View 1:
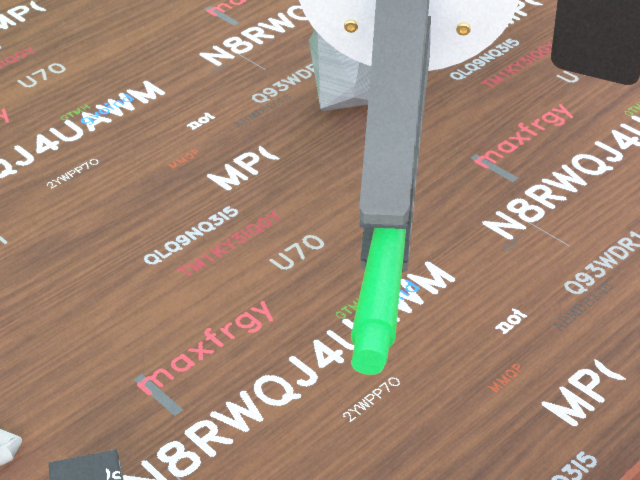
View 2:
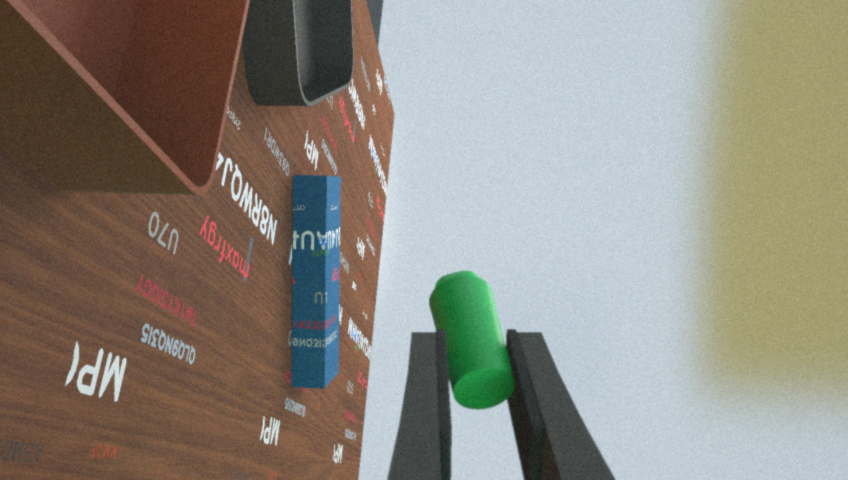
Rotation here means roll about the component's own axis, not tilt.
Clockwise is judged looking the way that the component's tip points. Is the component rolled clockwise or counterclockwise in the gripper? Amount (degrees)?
counterclockwise, 14.0 degrees
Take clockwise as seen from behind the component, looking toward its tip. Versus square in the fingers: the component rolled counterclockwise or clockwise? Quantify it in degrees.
counterclockwise, 14.0 degrees
